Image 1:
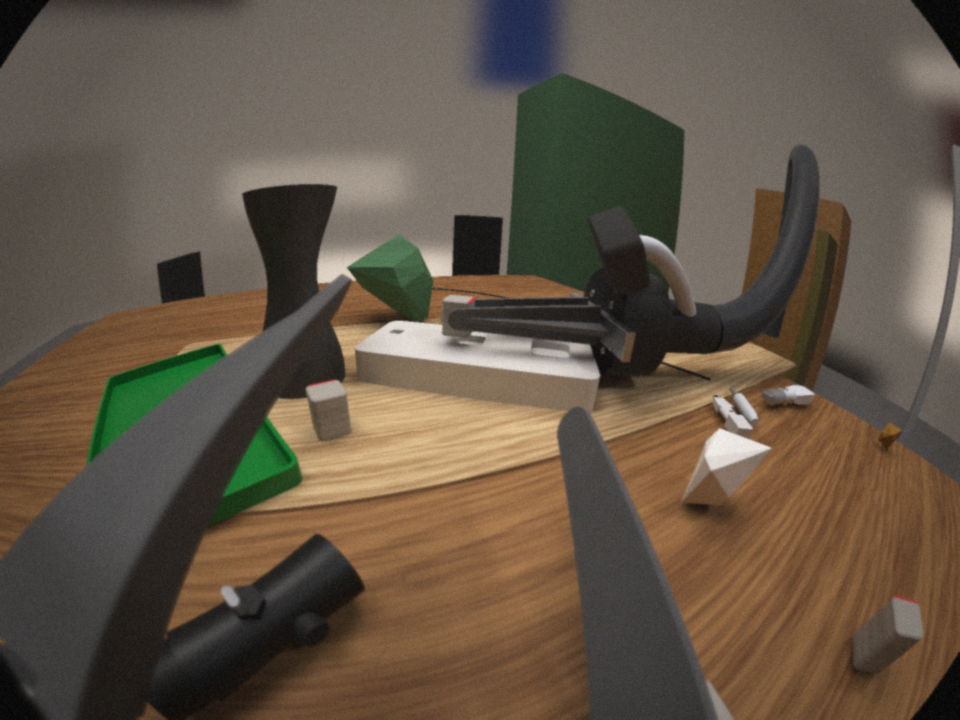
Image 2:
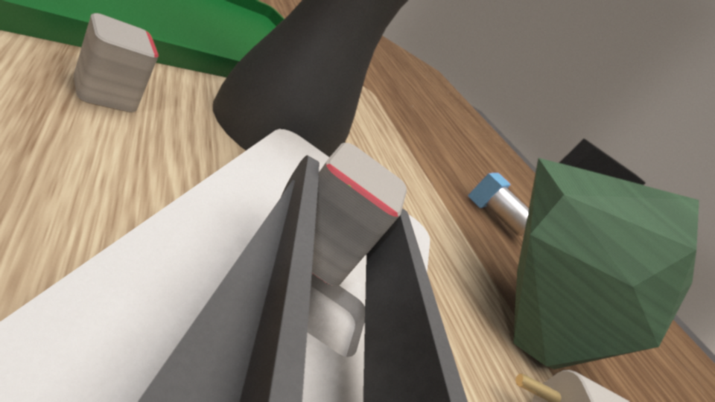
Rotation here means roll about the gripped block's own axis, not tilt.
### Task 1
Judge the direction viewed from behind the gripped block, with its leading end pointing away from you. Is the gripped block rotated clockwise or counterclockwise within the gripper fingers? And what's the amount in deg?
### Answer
15° clockwise
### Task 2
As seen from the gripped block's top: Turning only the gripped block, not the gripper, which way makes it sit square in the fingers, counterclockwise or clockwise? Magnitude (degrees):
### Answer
15° counterclockwise
